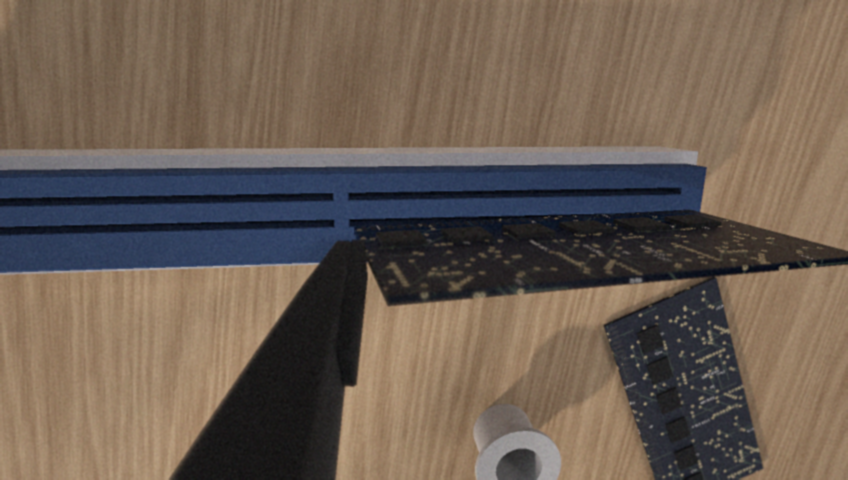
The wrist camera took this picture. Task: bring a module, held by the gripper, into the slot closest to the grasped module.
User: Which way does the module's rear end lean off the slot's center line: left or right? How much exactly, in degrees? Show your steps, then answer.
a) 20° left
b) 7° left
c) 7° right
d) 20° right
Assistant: Leading end at (536, 220)
30 mm back along its center line: (608, 254)
If it were straight, that would be at (590, 255)
The difference has a component of 18.4 px right
At about 5.03 px/mm, that's 18.4 / 5.03 = 3.7 mm
Its rear end leans asin(3.7 / 30) = 7° that way, so its leading end points left
=> c
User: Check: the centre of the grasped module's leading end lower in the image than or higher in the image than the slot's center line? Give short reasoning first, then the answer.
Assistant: Leading end at (536, 220), slot at (520, 219)
Gap along the axis ≈ 9.3 mm
Pushed straight in, it lands at (523, 212)
Its miss has a component of 6.5 px toward the top of the picture
Scale that way ≈ 3.69 px/mm
Offset = 6.5 / 3.69 = 1.8 mm
=> higher
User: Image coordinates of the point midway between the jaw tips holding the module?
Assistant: (614, 258)
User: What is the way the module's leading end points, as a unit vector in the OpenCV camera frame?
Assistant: [-0.24, -0.25, 0.94]
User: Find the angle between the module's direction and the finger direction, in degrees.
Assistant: 30°
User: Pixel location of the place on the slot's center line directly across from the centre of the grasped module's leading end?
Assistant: (532, 227)
